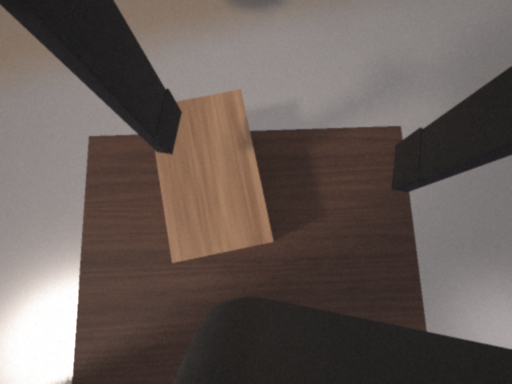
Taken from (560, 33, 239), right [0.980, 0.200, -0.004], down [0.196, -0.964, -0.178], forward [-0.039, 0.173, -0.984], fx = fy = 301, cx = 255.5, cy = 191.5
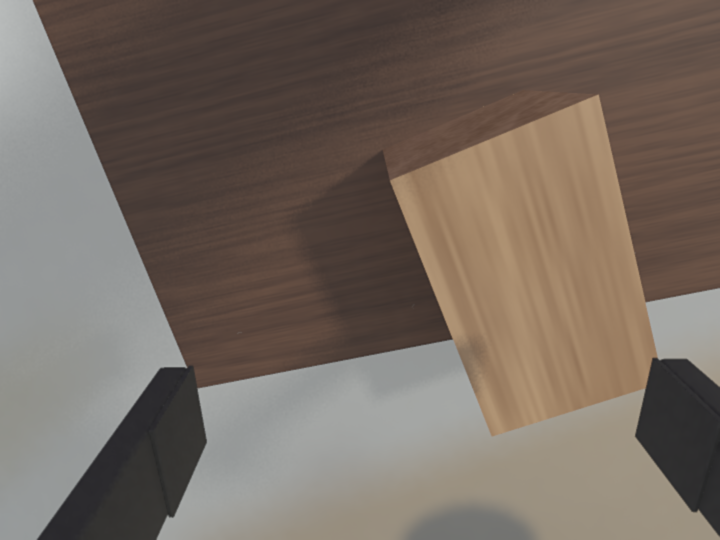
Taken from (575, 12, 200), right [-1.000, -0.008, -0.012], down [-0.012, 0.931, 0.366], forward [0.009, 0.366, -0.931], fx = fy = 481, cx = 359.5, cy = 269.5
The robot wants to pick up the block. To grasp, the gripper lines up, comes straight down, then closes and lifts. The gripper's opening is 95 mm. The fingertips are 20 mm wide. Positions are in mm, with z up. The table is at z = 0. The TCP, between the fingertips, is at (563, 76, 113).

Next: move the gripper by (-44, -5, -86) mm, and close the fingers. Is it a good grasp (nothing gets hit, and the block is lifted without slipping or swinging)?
Yes.

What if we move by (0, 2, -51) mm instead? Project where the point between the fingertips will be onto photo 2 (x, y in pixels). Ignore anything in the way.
(402, 306)

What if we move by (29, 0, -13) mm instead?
(291, 367)

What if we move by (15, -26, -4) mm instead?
(351, 281)
